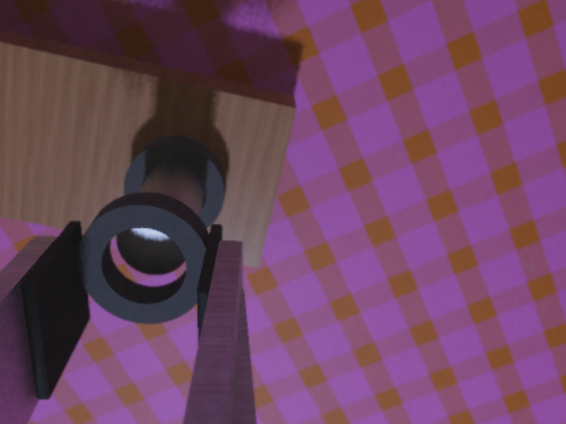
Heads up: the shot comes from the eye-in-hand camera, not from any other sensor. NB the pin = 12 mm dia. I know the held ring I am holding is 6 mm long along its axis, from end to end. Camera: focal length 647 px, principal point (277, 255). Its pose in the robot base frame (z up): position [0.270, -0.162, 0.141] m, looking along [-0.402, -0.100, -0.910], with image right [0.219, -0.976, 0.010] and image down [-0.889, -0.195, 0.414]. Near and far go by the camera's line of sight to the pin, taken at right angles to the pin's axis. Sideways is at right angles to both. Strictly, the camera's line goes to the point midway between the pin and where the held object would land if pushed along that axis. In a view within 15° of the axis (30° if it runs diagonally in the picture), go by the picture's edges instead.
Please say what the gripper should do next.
It's lined up and straight, so guide it straight on.
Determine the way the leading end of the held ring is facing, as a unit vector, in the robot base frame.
[0.00, 0.00, -1.00]
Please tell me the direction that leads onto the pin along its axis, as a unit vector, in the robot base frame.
[0.00, 0.00, -1.00]
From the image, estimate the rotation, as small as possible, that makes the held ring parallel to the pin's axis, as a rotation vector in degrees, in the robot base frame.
[0, 0, 0]
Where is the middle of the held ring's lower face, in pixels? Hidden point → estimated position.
(150, 250)
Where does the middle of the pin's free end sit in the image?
(153, 242)
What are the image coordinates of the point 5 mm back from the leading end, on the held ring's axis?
(145, 264)
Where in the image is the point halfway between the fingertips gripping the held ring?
(149, 272)
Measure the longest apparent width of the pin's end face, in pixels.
75 px
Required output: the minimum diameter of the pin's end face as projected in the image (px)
67 px
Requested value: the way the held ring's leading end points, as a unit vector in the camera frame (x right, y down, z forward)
[-0.01, -0.41, 0.91]
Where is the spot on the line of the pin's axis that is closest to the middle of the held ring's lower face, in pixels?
(150, 249)
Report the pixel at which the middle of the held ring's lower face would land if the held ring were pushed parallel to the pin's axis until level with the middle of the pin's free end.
(153, 243)
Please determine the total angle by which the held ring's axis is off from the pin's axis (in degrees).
0.0°
